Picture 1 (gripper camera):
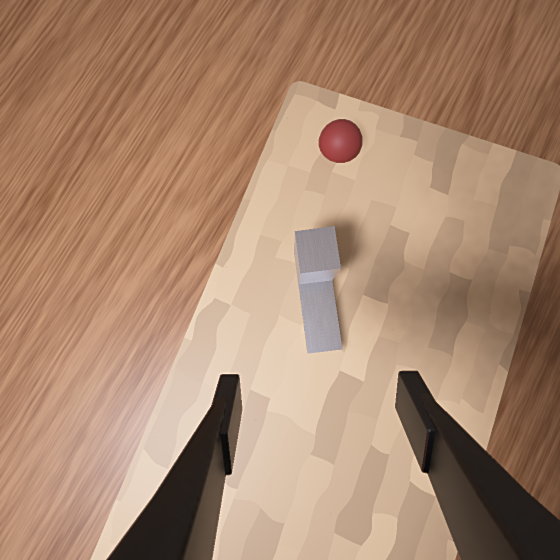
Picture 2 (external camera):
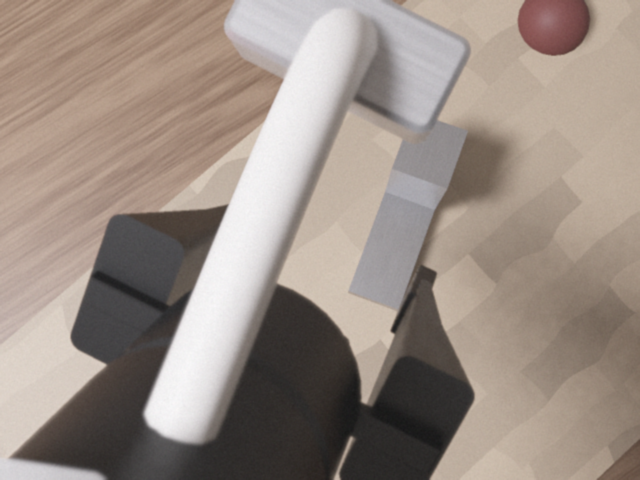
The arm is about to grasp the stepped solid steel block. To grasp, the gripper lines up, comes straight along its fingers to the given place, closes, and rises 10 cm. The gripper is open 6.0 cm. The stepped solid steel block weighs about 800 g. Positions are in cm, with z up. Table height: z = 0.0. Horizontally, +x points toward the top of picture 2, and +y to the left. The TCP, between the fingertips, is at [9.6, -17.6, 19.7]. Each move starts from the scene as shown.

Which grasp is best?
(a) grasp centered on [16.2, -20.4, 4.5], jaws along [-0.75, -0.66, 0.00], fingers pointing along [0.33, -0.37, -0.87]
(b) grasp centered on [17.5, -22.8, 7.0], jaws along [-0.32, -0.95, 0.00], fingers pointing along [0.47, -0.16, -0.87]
(b)

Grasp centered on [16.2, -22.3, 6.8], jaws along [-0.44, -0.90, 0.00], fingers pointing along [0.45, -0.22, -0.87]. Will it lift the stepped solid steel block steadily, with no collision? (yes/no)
yes

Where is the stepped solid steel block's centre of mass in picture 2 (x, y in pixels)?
[414, 187]

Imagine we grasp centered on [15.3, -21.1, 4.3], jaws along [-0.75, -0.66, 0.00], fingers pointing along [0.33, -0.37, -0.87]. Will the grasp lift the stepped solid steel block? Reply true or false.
false

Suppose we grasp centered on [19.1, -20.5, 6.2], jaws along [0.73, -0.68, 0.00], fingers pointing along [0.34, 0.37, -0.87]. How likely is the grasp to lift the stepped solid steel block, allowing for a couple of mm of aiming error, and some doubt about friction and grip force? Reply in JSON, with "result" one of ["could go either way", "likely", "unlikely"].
{"result": "unlikely"}

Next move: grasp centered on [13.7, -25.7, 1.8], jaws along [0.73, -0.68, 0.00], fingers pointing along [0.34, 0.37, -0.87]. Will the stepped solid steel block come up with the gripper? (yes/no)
no
